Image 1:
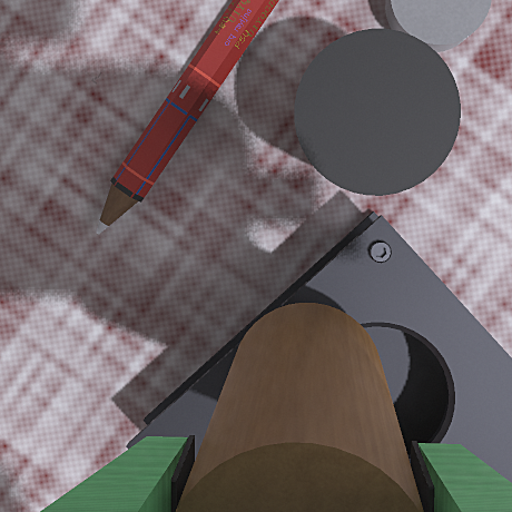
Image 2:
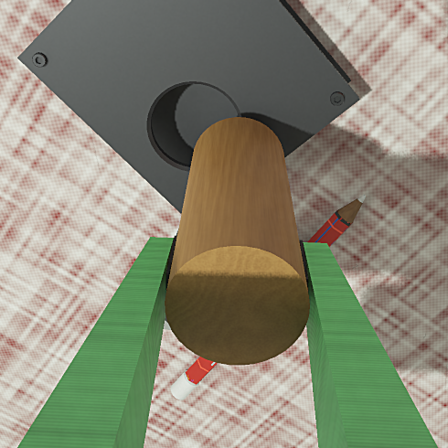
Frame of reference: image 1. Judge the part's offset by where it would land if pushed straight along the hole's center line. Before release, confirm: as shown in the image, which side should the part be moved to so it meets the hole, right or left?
Right
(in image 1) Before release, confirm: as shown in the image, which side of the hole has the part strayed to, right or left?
Left
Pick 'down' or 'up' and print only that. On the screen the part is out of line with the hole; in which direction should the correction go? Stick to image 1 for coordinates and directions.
down
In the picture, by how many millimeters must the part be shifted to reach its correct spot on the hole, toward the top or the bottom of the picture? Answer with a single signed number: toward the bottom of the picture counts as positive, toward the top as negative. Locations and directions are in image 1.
+7.2 mm
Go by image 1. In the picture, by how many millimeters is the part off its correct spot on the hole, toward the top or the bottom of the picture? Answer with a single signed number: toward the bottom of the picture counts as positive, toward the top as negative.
-7.2 mm
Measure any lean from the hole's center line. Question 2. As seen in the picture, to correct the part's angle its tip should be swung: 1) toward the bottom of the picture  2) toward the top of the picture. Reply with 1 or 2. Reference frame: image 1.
1
